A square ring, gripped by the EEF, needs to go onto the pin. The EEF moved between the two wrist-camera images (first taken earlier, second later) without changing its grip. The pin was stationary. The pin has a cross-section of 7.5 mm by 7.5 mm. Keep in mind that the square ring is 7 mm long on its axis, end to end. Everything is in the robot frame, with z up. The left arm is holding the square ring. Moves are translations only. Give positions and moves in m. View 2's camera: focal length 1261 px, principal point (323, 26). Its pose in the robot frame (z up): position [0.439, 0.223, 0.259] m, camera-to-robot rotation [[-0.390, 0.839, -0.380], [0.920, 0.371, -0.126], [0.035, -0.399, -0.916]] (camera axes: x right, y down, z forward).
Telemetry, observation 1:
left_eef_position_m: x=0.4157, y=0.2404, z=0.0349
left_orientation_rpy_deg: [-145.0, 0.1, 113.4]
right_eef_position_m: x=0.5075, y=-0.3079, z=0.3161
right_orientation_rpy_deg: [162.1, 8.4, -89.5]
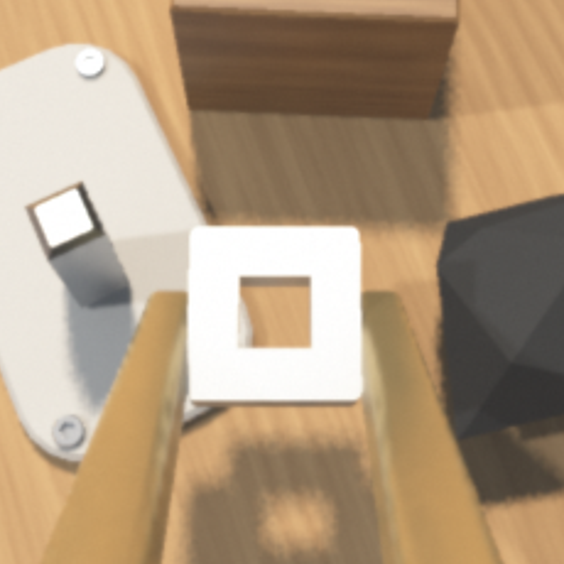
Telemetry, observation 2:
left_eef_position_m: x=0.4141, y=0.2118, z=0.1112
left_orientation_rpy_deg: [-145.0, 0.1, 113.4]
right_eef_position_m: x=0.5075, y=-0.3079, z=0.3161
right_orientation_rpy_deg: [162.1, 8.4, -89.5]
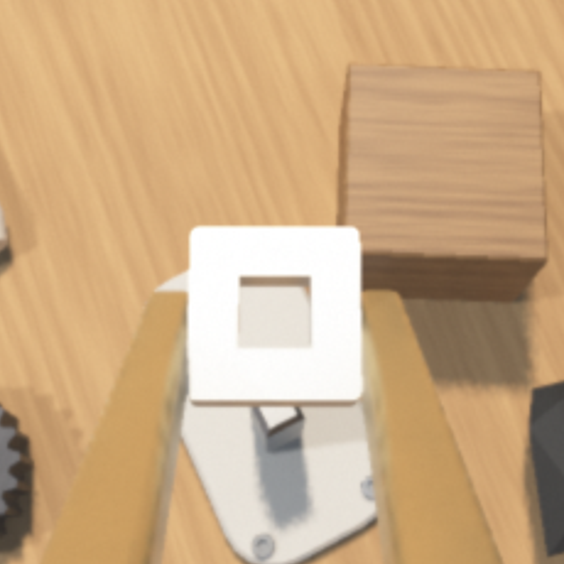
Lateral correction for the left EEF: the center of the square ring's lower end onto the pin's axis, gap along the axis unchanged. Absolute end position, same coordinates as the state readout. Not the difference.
x=0.4140, y=0.2121, z=0.1112
